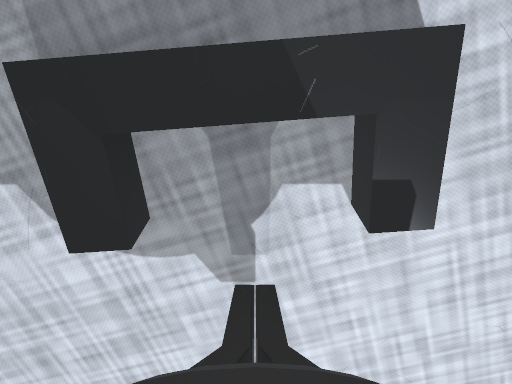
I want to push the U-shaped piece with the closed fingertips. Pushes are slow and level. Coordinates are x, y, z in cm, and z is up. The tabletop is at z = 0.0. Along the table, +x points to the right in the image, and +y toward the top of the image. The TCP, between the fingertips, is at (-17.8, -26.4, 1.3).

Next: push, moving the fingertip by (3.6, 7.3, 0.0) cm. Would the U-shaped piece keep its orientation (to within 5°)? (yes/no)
no
